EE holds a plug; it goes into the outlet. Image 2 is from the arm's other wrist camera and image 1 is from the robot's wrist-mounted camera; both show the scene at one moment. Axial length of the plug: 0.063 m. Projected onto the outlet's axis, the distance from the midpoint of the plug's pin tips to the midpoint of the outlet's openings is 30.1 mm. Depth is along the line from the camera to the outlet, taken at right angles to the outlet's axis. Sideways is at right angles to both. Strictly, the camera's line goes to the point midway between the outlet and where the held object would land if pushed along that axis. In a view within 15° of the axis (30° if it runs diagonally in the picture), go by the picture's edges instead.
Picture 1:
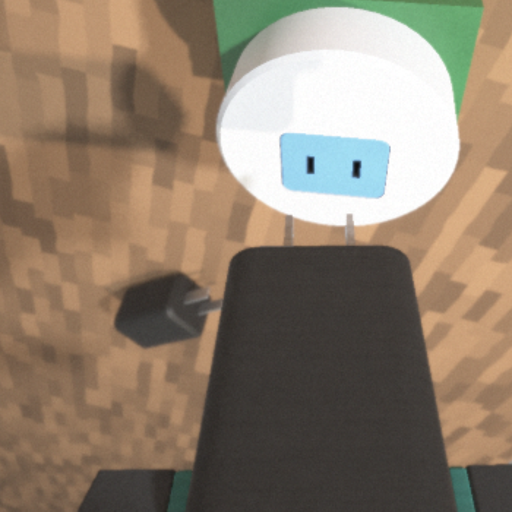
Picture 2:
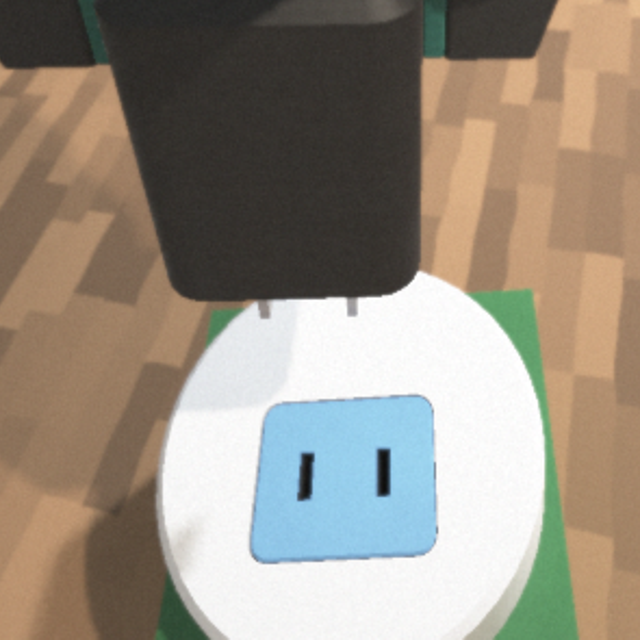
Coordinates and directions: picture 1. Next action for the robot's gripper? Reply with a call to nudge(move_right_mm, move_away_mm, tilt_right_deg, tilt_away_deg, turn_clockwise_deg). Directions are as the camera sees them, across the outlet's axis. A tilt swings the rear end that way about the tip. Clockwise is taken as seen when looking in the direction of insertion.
nudge(1.6, 14.5, -6, 9, 1)

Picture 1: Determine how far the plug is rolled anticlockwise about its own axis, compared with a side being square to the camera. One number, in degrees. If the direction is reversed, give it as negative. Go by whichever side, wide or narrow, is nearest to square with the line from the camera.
0
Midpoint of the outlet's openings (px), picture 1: [333, 167]
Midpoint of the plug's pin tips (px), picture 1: [319, 223]
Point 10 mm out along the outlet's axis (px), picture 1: [330, 195]
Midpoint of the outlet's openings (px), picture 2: [344, 473]
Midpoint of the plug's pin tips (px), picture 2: [310, 300]
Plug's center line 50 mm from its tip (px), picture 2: [278, 29]
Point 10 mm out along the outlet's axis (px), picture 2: [333, 452]
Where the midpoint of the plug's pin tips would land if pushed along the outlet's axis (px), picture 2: [344, 382]
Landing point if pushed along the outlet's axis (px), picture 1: [332, 128]
